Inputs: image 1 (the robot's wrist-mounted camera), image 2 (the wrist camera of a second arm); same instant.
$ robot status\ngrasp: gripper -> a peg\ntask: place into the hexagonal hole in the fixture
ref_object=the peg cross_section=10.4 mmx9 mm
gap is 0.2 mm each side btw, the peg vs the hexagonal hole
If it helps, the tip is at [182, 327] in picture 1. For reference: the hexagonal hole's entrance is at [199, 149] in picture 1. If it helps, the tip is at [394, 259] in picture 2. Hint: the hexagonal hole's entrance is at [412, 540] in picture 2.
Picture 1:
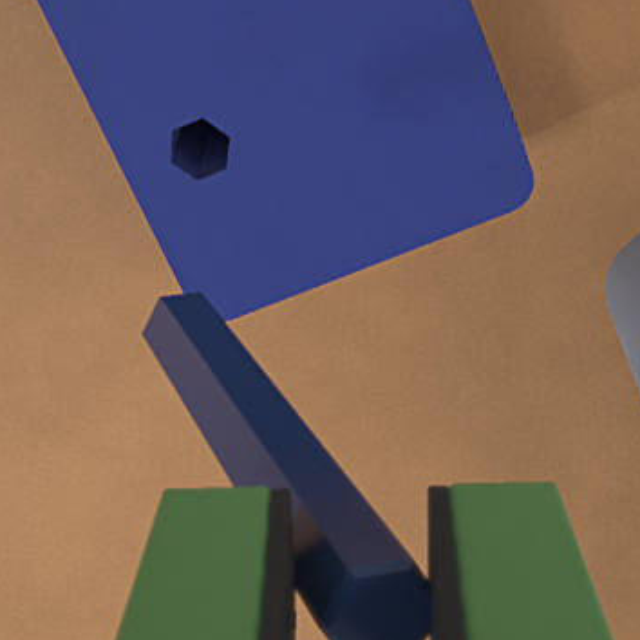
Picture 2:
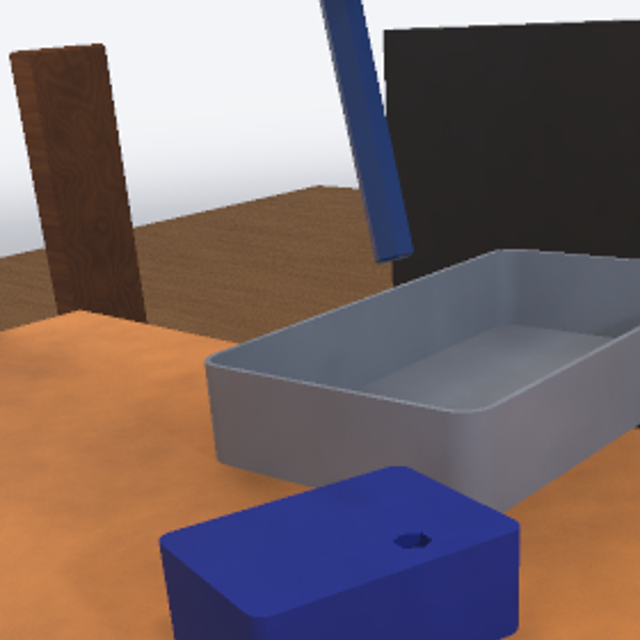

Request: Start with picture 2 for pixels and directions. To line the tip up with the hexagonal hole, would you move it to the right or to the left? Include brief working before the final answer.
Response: Tip at [394, 259], hexagonal hole at [412, 540]
Gap along the axis ≈ 75.5 mm
Pushed straight in, it lands at [405, 534]
Its miss has a component of 6.9 px to the left
Scale that way ≈ 3.55 px/mm
Offset = 6.9 / 3.55 = 1.9 mm
=> Right
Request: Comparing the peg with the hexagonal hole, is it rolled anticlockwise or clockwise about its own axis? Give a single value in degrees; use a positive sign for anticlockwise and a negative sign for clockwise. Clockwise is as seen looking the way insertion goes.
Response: -21
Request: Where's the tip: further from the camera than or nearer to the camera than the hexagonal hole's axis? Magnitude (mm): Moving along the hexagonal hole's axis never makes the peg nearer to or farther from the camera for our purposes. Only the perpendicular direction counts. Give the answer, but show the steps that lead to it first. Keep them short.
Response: Picture 2: tip at [394, 259], hexagonal hole at [412, 540]
Picture 1: tip at [182, 327], hexagonal hole at [199, 149]
Let g be the gap along the axis, d the offset away from picture 2's camera, and s the offset to the right in picture 2
s ≈ -1.9 mm
In picture 2 it looks 69.8 mm out along the axis: 0.9 g + 0.43 d = 69.8
In picture 1 it looks 3.5 mm across the axis (right is positive): 1.0 d + 0.09 s = 3.5
Solving: g = 75.8 mm, d = 3.7 mm
=> Further, 3.7 mm
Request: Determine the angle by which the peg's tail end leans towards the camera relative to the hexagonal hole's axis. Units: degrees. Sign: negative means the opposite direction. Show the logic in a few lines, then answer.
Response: If it were straight, the peg would be seen about 78° from end-on
It's seen about 93° from end-on
Its tail end leans 93 - 78 = 15° further from the camera, so its tip points nearer to the camera
=> -15
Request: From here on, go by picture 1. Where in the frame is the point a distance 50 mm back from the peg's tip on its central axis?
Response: [281, 471]
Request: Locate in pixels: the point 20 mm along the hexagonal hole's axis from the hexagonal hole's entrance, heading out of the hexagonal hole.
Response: [189, 189]
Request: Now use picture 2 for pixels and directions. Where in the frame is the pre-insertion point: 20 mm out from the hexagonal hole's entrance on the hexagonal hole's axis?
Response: [410, 473]
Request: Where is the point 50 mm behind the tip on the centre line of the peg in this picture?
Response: [349, 44]
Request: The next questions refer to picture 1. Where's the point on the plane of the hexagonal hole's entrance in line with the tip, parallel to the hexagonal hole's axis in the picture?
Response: [223, 143]
